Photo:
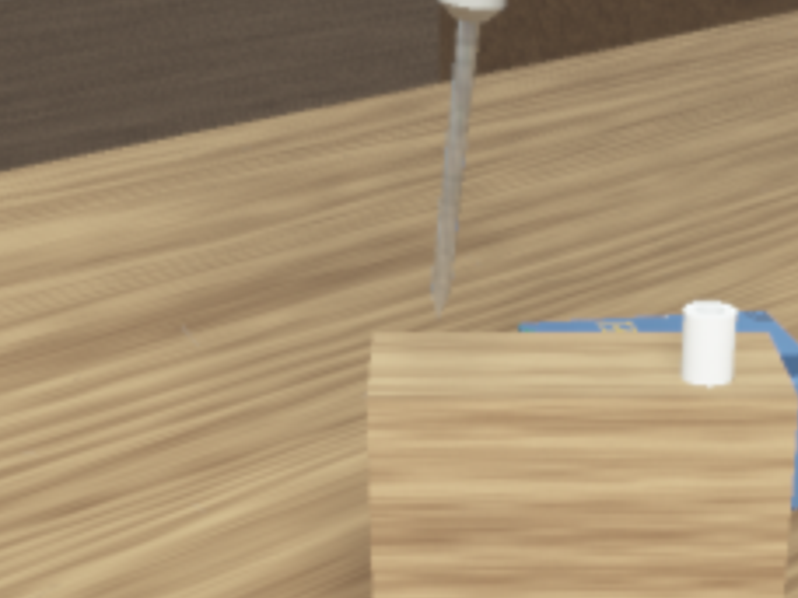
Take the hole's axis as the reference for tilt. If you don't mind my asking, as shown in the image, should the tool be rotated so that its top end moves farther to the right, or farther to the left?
Its top end should move 6° farther to the left.

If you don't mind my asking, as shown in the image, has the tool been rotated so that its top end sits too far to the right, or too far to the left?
Its top end sits 6° too far to the right.

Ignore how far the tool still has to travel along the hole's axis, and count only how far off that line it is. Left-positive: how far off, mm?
36.3 mm

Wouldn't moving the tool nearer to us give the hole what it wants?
No

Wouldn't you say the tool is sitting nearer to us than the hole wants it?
Yes
